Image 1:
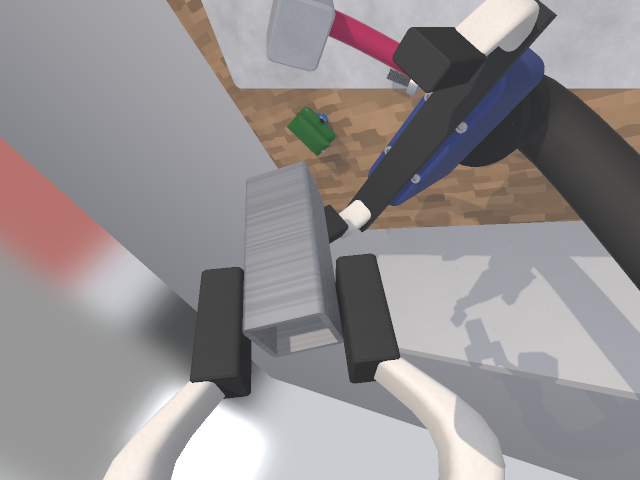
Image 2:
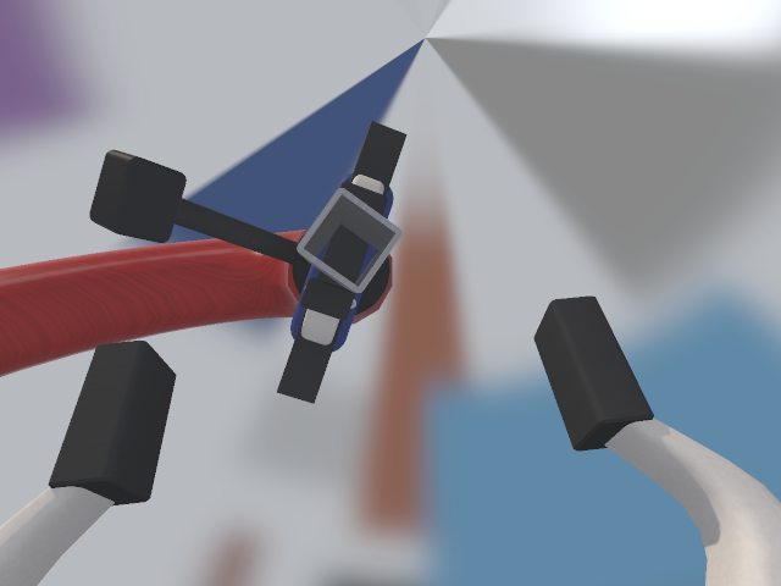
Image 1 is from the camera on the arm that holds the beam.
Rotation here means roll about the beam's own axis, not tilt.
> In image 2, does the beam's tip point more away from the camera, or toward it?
Toward

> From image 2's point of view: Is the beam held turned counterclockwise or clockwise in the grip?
Clockwise

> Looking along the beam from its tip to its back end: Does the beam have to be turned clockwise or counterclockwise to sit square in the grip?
Counterclockwise

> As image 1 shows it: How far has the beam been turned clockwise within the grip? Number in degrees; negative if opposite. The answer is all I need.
-16
